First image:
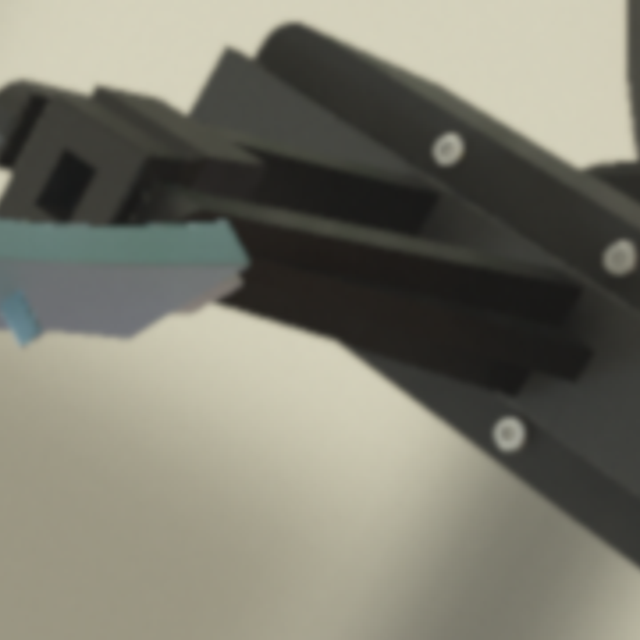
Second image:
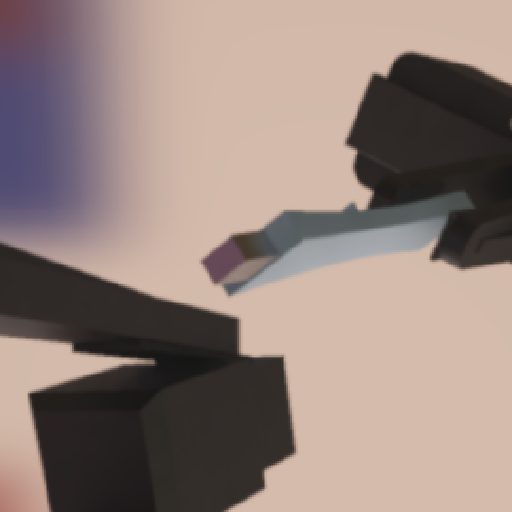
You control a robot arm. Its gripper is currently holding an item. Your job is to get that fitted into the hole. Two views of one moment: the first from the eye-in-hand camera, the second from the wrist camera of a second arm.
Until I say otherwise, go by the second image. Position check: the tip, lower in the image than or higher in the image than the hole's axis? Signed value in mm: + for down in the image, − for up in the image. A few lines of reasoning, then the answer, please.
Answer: Tip at (222, 260), hole at (241, 405)
Gap along the axis ≈ 0.2 mm
Pushed straight in, it lands at (222, 261)
Its miss has a component of 143.5 px up in the image
Scale that way ≈ 7.37 px/mm
Offset = 143.5 / 7.37 = 19.5 mm
Final answer: -19.5
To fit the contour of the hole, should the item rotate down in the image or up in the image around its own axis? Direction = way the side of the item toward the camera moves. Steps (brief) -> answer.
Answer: Across its tip, its midline runs from (214, 247) to (230, 273)
Matched to the hole, that would run from (220, 245) to (224, 276)
So it's rolled about 28° up in the image
Final answer: Down
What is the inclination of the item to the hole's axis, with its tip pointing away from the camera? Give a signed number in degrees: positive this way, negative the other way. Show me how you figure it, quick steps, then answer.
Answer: Tip at (222, 260)
50 mm back along its center line: (374, 233)
If it were straight, that would be at (372, 234)
The difference has a component of 2.7 px closer to the camera
At about 5.16 px/mm, that's 2.7 / 5.16 = 0.5 mm
Its tail end leans asin(0.5 / 50) = 1° that way, so its tip points farther from the camera
Final answer: +1
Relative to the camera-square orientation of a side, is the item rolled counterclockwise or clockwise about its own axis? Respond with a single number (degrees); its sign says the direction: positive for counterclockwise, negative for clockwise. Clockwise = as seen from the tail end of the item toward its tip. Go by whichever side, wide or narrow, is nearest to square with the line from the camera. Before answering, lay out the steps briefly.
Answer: Across its tip, its midline runs from (214, 247) to (230, 273)
Square to the camera, that would run from (219, 245) to (225, 275)
So it's rolled about 24° clockwise
Final answer: -24
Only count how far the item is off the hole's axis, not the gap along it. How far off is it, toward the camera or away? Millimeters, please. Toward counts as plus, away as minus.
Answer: +4.0 mm
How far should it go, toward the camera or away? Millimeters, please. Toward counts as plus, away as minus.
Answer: -4.0 mm
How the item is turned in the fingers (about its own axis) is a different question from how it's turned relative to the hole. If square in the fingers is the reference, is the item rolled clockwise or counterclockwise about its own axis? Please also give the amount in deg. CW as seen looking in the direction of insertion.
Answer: Counterclockwise, 31 degrees
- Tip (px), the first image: (209, 282)
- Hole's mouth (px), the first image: (65, 187)
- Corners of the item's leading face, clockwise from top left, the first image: (175, 281), (225, 249), (243, 283), (193, 315)
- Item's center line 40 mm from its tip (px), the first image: (33, 279)
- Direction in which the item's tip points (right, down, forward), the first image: [0.44, 0.00, 0.90]
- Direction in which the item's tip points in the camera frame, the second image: [-0.44, 0.25, -0.86]
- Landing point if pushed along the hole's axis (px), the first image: (210, 282)
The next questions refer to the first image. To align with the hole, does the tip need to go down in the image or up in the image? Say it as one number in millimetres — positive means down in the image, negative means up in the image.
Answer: -9.3
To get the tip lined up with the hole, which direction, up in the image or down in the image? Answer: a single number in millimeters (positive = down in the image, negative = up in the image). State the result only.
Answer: -9.3
